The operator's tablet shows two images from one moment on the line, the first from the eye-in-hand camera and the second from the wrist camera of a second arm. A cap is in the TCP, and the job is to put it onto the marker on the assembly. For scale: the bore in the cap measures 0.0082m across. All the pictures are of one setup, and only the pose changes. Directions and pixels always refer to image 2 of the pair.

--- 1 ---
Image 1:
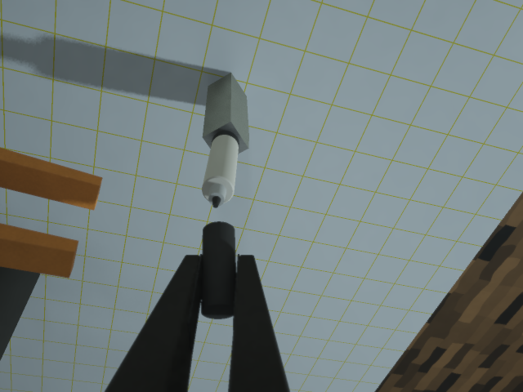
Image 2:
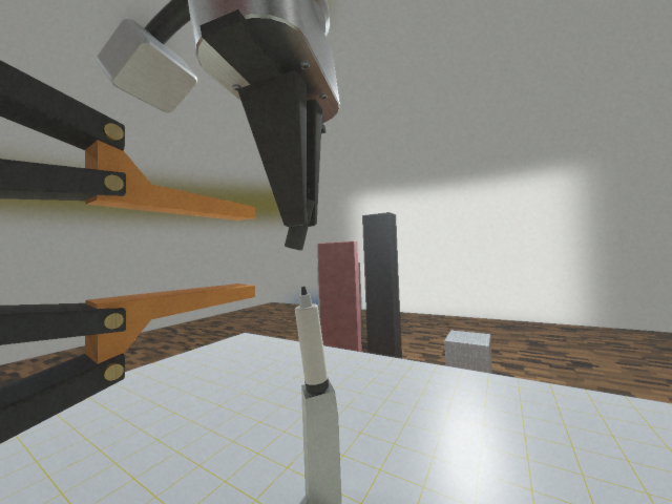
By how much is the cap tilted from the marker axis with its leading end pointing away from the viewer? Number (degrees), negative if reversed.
6
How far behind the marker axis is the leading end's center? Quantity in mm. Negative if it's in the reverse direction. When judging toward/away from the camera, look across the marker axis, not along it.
5.0
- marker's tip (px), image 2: [303, 286]
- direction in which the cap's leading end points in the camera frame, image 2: [-0.25, 0.97, 0.05]
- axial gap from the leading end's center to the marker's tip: 24.4 mm

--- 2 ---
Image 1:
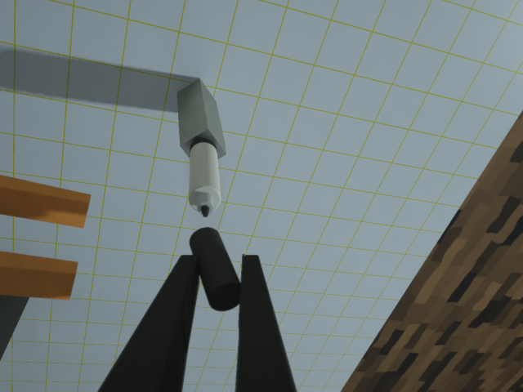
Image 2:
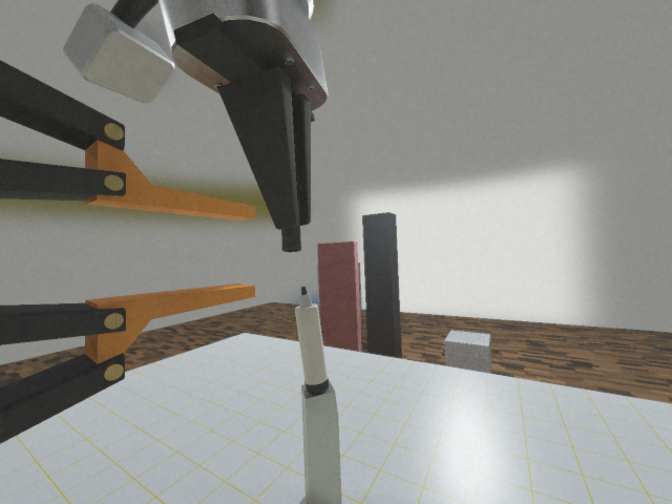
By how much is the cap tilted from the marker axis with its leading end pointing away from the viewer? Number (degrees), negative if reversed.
-10
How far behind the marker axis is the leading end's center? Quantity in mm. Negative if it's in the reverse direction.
1.3
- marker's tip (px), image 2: [303, 286]
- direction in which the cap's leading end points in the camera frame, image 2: [0.07, 0.98, -0.18]
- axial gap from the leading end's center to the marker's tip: 23.2 mm

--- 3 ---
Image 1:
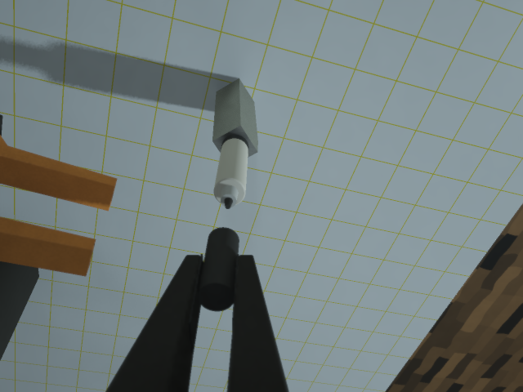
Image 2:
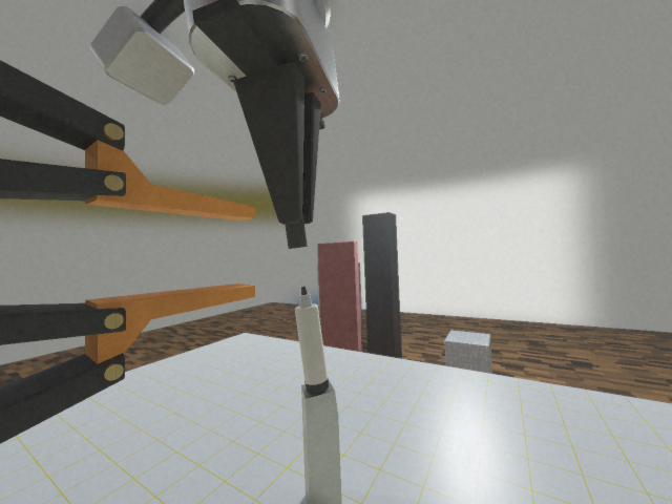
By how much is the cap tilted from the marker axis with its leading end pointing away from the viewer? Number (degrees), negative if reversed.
0
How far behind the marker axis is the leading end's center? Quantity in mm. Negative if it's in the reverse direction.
0.0
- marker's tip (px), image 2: [303, 286]
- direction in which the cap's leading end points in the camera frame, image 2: [0.14, 0.99, 0.02]
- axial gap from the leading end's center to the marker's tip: 24.4 mm

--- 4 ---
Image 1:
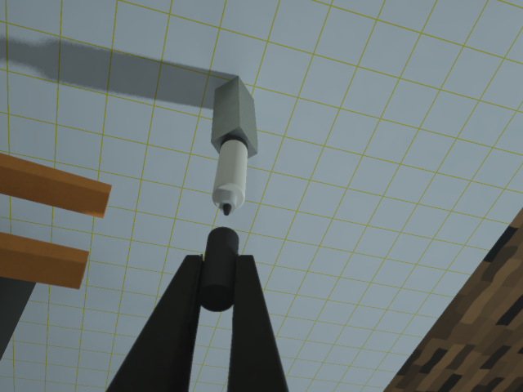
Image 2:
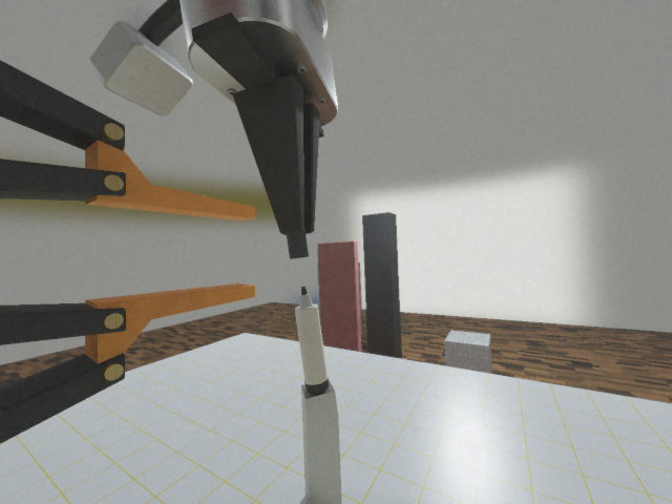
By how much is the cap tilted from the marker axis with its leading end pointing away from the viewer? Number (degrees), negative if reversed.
0
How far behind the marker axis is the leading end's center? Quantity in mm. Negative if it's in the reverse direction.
0.0
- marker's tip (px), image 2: [303, 286]
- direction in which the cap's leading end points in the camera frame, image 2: [0.14, 0.99, 0.01]
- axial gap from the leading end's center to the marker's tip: 18.0 mm

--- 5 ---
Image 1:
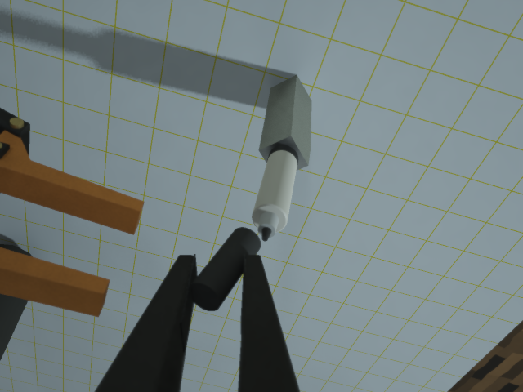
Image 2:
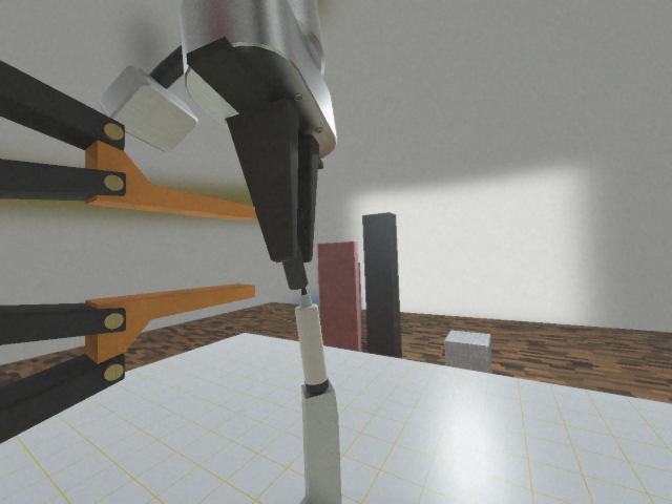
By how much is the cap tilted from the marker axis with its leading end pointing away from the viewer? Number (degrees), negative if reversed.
14
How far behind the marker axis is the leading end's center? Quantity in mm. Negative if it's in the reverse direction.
-6.0
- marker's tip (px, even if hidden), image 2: [303, 286]
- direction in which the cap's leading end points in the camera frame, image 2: [0.19, 0.94, 0.27]
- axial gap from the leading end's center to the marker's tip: 1.7 mm

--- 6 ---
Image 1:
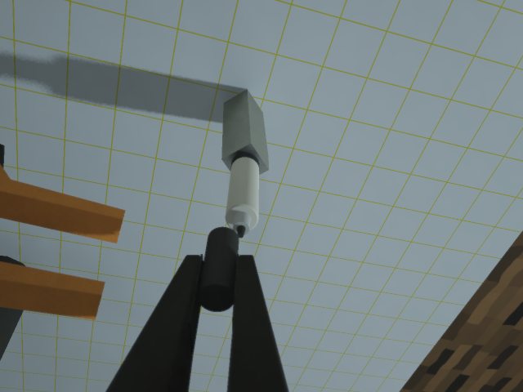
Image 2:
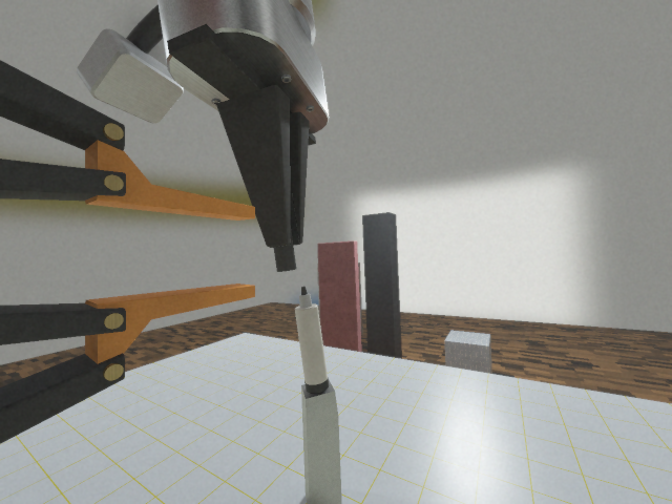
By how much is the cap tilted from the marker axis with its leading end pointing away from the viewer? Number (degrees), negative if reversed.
0
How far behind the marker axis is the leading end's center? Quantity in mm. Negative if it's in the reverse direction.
-2.6
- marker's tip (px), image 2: [303, 286]
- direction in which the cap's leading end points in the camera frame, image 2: [0.14, 0.99, 0.01]
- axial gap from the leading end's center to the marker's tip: 11.5 mm
